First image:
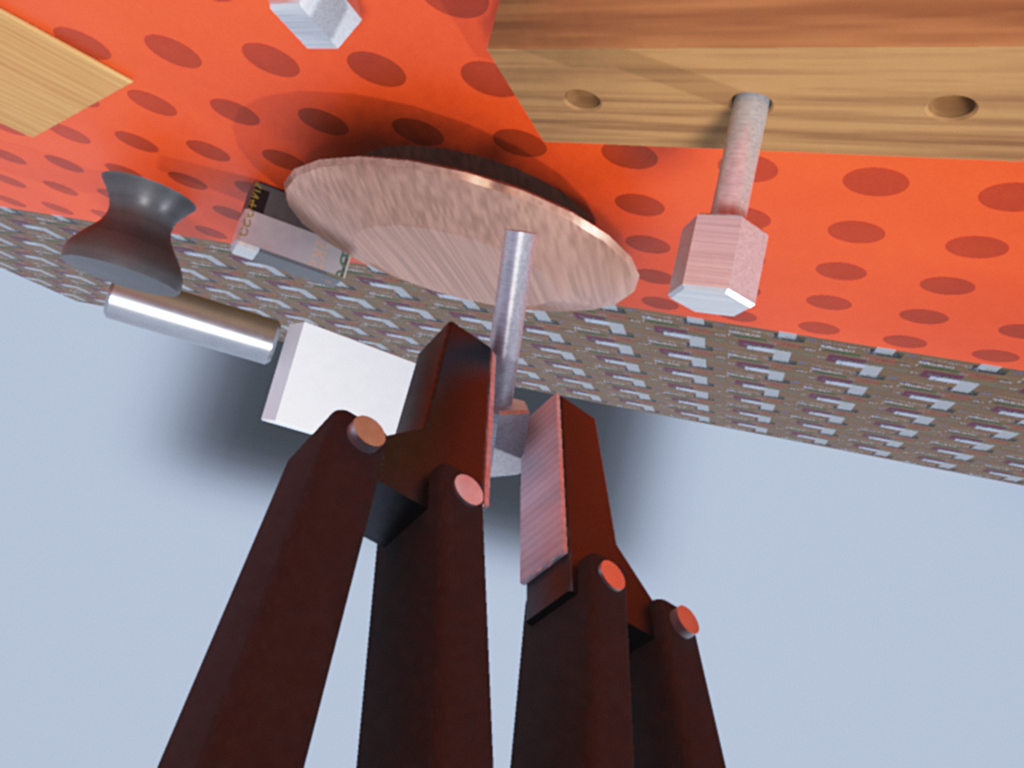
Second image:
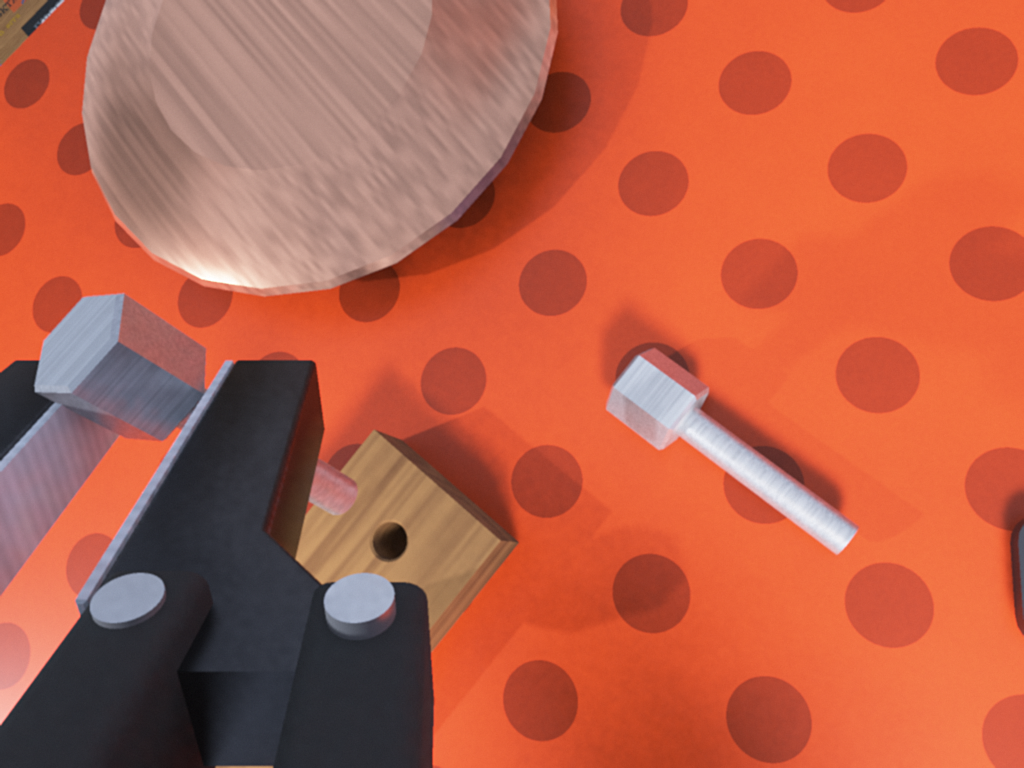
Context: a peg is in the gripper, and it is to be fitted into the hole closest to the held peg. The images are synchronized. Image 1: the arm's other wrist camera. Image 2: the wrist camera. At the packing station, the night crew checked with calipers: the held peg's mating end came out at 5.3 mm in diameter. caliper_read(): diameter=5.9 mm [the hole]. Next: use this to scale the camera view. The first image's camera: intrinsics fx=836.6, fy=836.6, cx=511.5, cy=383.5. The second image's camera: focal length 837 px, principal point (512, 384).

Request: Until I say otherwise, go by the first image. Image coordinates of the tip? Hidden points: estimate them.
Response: (520, 231)

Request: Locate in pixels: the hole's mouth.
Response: (582, 100)

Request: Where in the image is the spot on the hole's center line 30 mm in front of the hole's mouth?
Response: (539, 271)

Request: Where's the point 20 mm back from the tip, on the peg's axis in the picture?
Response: (504, 350)

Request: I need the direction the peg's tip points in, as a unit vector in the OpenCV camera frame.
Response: [0.14, -0.96, -0.22]

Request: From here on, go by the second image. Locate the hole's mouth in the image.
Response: (389, 540)

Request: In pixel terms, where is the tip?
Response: (341, 496)

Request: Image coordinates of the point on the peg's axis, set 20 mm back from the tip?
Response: (231, 431)

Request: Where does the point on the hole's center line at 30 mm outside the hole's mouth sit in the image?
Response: (295, 534)

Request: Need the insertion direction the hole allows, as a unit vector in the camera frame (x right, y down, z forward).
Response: [0.25, 0.20, 0.95]

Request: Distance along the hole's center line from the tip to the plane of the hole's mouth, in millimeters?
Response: 23 mm

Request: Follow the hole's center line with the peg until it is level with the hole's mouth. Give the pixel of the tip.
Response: (405, 507)

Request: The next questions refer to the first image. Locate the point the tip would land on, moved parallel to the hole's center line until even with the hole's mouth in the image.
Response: (552, 104)

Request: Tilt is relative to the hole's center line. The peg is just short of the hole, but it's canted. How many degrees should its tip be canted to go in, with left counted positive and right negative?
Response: -6°

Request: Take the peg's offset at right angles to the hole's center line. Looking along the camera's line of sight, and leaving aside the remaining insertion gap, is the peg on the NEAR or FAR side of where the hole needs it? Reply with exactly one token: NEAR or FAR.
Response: FAR

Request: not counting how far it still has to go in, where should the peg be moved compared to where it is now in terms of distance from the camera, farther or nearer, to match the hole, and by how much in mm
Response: nearer, 4 mm

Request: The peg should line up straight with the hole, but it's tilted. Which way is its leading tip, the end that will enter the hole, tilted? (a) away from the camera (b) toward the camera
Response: b

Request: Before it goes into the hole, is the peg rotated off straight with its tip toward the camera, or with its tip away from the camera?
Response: It's rotated with its tip toward the camera.

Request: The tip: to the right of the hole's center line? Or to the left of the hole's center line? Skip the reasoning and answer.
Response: Left

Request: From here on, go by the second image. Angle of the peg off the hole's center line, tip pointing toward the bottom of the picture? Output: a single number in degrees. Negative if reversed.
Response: 16

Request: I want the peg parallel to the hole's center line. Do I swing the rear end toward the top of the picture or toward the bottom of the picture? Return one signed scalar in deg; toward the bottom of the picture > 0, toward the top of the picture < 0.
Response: 16
